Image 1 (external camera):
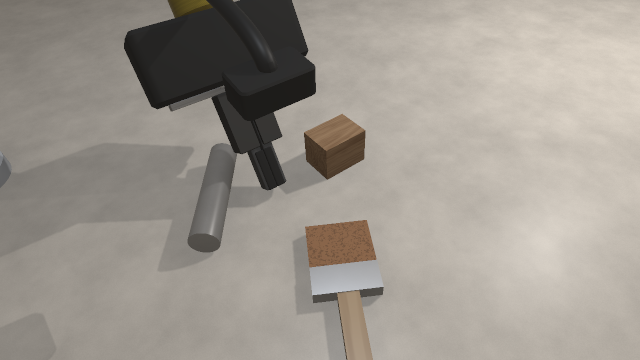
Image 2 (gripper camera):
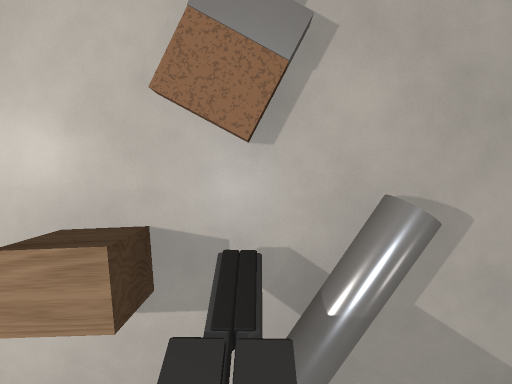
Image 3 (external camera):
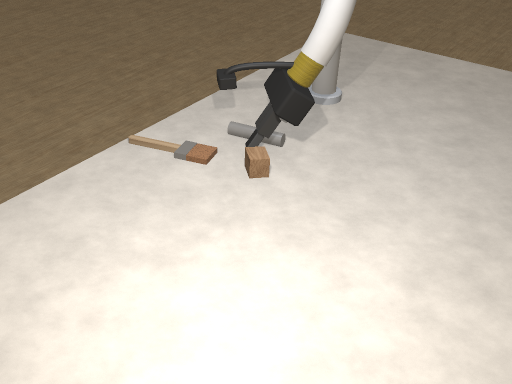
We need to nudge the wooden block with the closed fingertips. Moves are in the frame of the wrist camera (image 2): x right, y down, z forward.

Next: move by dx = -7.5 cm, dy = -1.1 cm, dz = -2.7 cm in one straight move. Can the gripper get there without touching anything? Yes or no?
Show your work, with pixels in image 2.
Path of the gripper's tip: [240, 261] to [65, 253]
Height above the table: 1.1 cm to 3.8 cm
After 4.5 cm, a finger hits the wooden block at [112, 308].
Answer: No

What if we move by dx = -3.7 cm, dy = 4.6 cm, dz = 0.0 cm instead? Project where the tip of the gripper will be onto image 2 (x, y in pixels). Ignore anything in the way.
[171, 345]

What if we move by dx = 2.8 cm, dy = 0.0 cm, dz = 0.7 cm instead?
[290, 257]
